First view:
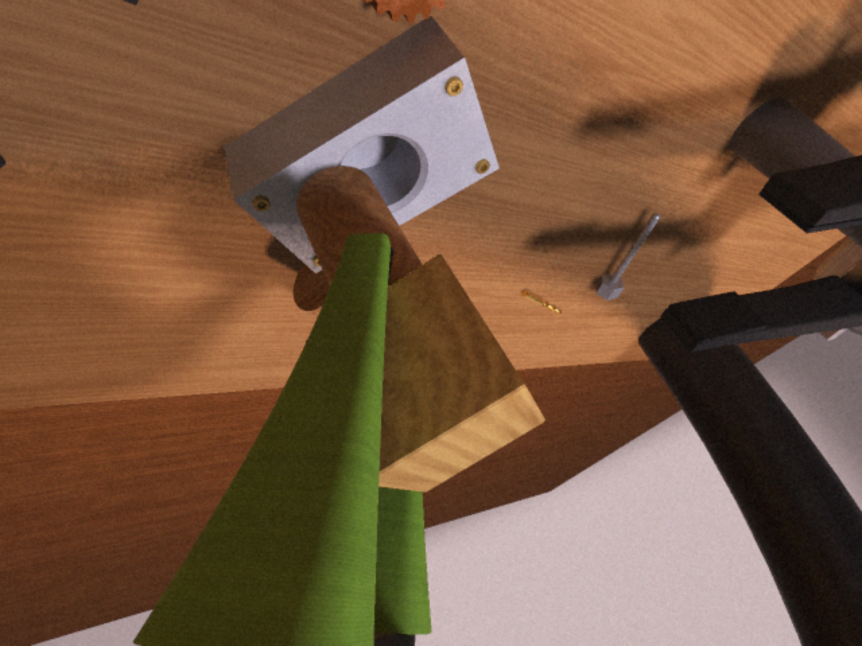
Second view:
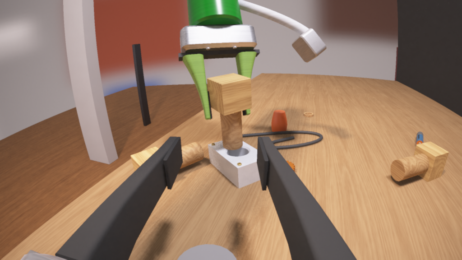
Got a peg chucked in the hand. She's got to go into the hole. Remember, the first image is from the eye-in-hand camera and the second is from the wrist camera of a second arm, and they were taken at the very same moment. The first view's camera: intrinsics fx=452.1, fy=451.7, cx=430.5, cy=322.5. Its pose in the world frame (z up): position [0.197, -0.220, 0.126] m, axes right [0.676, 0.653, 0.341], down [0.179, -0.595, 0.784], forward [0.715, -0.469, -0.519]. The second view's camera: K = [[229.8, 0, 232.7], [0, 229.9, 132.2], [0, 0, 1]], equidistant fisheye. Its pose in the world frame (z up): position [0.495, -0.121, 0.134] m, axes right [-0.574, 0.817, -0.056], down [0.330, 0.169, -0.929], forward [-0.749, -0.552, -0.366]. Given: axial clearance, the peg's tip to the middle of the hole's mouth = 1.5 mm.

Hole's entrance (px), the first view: [382, 178]
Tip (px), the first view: [336, 201]
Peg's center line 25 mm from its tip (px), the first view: [364, 254]
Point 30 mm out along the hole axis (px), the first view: [411, 241]
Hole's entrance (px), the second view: [237, 150]
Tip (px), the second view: [232, 144]
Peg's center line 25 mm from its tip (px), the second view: [231, 127]
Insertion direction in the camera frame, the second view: [0.06, 0.93, 0.37]
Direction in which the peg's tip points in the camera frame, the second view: [0.06, 0.89, 0.46]
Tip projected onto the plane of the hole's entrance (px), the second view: [232, 145]
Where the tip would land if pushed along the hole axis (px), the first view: [335, 198]

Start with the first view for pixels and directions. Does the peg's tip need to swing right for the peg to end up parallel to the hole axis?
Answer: Yes

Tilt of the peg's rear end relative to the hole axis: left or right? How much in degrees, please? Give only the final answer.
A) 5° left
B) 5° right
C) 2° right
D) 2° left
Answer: B

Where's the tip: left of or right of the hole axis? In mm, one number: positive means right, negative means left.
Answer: -17

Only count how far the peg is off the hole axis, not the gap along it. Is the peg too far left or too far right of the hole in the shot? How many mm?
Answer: Left, 17 mm

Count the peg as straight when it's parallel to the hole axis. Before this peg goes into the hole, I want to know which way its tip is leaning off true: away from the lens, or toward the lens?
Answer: Toward the lens

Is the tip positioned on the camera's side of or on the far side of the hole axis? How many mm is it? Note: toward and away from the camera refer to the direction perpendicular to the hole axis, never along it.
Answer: 1 mm to the far side
